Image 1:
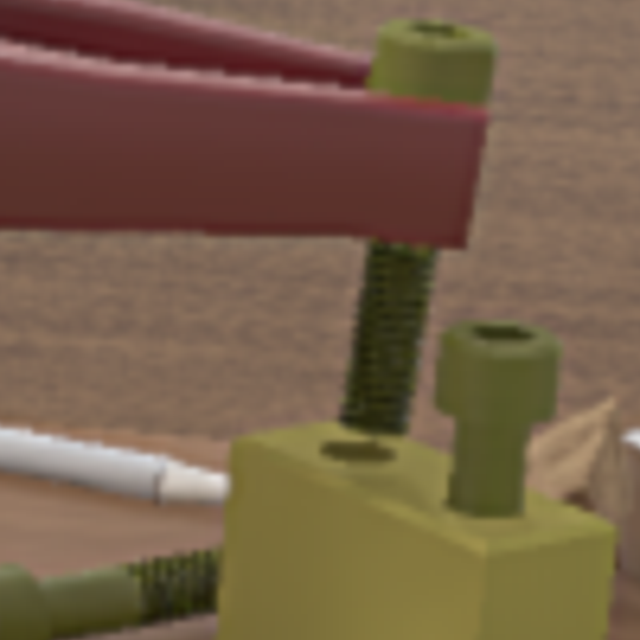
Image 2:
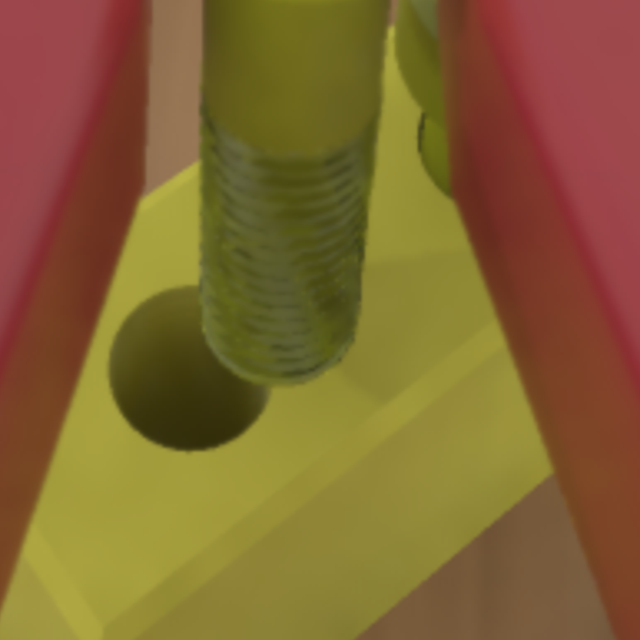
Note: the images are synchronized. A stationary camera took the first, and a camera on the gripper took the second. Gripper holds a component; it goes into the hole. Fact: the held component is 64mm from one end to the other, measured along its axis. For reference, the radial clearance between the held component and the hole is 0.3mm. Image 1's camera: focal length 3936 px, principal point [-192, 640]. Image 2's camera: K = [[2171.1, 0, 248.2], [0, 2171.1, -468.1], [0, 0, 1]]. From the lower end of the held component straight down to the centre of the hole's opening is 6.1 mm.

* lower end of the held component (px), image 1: [372, 427]
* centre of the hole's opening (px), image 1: [358, 452]
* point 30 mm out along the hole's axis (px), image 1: [373, 270]
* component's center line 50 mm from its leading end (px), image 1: [424, 118]
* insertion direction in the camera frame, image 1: [-0.03, 0.94, 0.34]
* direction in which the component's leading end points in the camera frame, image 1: [-0.11, 0.93, 0.35]
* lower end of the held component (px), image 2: [278, 313]
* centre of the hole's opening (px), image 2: [191, 366]
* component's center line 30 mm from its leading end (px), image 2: [291, 83]
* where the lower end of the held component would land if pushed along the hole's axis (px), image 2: [275, 347]
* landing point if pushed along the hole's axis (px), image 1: [369, 464]
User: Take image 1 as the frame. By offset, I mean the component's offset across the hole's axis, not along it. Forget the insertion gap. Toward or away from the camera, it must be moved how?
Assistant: Away from the camera
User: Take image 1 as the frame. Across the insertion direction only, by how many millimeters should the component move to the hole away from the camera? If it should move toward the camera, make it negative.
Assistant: +6 mm
